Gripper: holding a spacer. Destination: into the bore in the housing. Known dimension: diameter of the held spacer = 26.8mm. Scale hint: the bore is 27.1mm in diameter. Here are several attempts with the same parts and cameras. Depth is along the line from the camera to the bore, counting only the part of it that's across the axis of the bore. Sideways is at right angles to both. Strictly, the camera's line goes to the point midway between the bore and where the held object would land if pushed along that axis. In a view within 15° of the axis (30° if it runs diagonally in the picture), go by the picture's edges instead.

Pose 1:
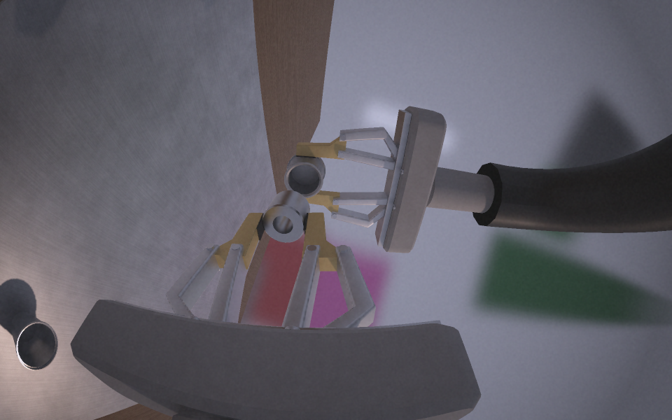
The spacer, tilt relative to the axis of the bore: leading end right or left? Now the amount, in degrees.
Right, 4.6°
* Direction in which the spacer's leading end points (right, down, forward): [0.05, -0.45, 0.89]

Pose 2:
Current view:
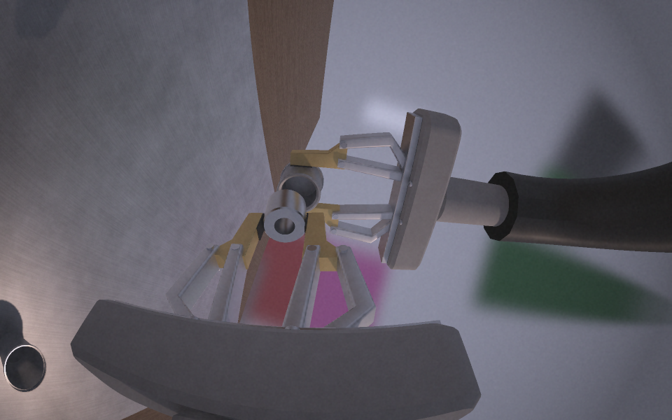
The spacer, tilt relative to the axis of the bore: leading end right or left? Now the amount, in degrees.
Left, 6.4°
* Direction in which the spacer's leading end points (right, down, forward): [-0.12, -0.54, 0.83]

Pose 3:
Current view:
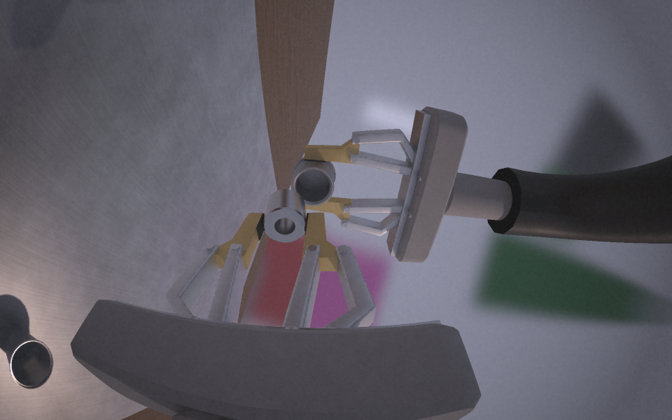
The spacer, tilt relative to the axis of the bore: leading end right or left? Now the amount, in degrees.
Left, 8.0°
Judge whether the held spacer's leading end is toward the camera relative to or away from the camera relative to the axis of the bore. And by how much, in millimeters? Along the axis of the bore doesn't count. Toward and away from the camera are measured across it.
Away, 4.9 mm
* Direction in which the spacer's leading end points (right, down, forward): [-0.14, -0.55, 0.82]

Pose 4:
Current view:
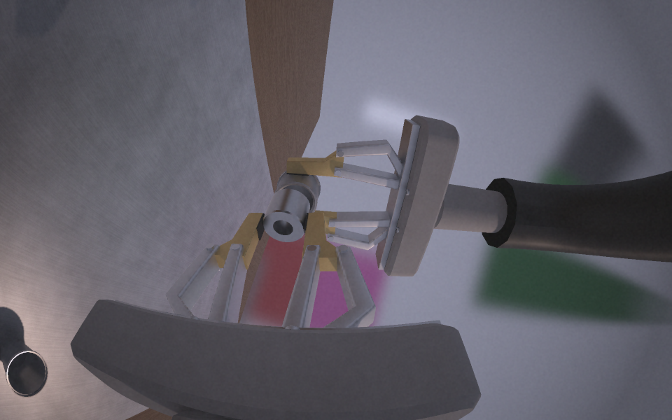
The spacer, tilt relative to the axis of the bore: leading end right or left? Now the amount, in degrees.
Right, 1.7°
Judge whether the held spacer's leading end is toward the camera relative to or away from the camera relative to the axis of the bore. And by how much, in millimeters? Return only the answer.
Toward, 7.2 mm
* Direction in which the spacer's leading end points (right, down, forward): [0.07, -0.64, 0.77]

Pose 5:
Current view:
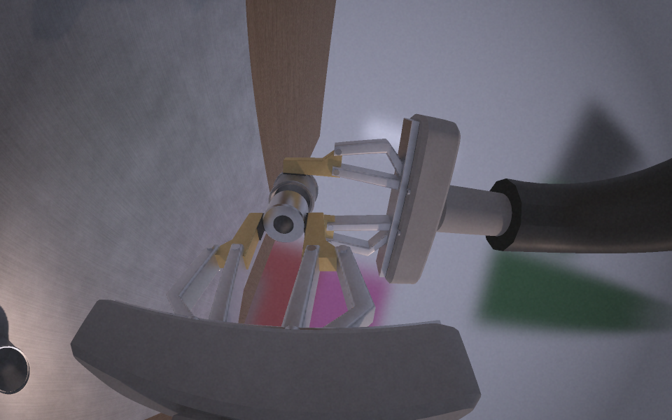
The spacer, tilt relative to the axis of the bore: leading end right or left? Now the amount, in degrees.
Left, 0.2°
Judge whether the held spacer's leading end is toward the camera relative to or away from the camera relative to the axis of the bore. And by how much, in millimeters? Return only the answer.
0.0 mm
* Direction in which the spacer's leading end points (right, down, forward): [-0.02, -0.43, 0.90]

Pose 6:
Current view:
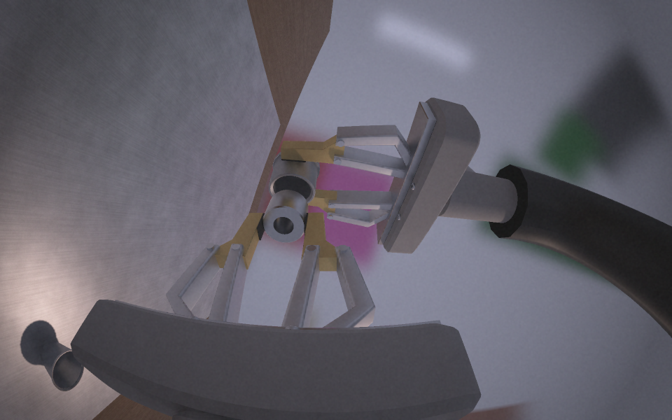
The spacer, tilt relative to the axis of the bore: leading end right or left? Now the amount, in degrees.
Right, 3.0°
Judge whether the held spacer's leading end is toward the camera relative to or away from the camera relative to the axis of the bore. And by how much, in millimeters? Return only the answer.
Away, 2.4 mm
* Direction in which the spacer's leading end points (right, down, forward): [-0.02, -0.50, 0.86]

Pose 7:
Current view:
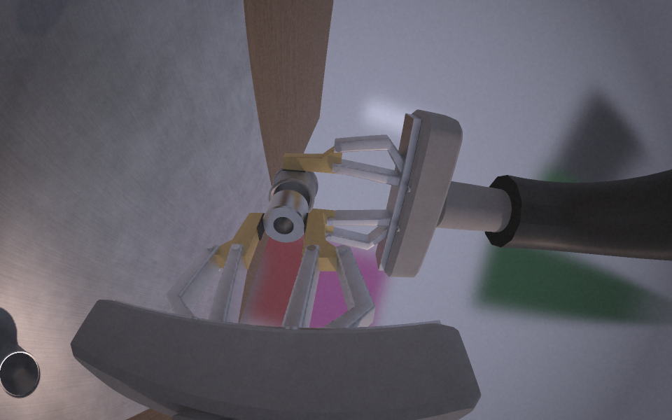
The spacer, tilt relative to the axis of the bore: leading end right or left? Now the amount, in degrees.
0.0°
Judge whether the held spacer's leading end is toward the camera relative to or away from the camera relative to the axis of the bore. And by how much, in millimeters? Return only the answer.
0.0 mm
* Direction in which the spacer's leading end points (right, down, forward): [-0.02, -0.50, 0.86]

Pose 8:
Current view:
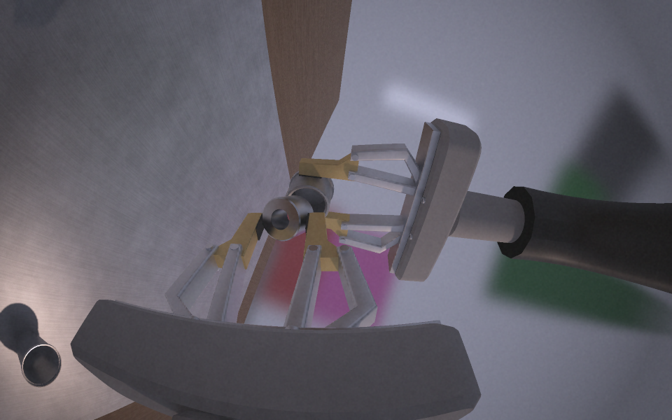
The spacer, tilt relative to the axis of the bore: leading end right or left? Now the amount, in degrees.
Right, 20.7°
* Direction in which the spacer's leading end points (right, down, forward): [0.27, -0.10, 0.96]
